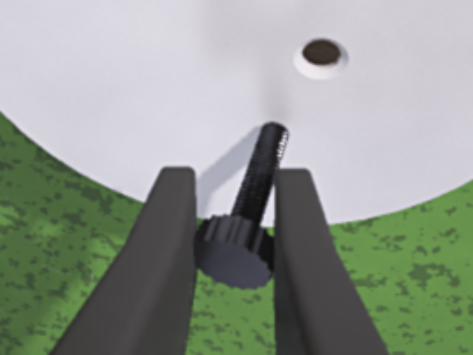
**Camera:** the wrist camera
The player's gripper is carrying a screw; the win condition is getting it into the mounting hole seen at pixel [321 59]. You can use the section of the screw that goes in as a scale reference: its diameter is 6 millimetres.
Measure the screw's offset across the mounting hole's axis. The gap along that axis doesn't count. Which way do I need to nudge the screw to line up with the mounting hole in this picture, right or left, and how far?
Right, 8.1 mm
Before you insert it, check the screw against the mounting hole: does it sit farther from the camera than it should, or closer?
Farther
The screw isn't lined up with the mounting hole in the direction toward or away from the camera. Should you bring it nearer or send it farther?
Nearer
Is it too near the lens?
No
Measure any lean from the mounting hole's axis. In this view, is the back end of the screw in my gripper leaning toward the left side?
Yes
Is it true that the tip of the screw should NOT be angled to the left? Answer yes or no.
no
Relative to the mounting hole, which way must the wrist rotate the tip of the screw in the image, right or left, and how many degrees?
Left, 10.9 degrees
